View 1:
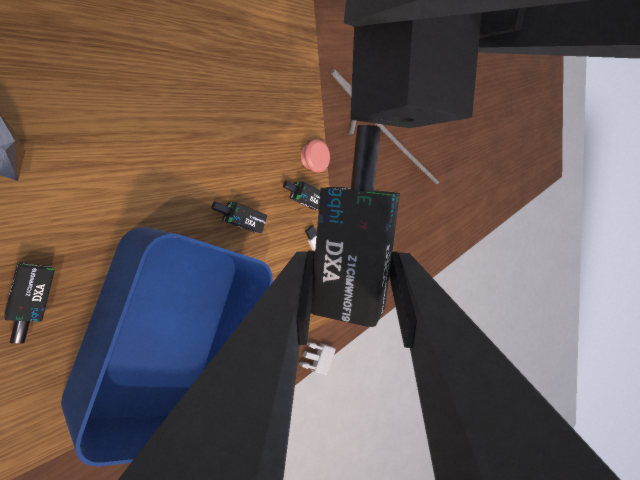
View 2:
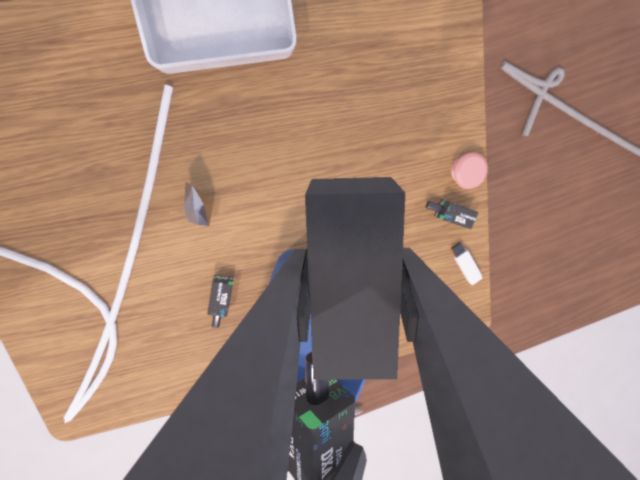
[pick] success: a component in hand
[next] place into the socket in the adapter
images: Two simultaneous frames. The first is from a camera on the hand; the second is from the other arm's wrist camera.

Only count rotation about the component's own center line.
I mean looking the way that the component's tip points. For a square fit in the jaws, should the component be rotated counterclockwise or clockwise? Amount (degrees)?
clockwise, 16 deg
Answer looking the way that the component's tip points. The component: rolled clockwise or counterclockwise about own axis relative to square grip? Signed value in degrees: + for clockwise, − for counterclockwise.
-16
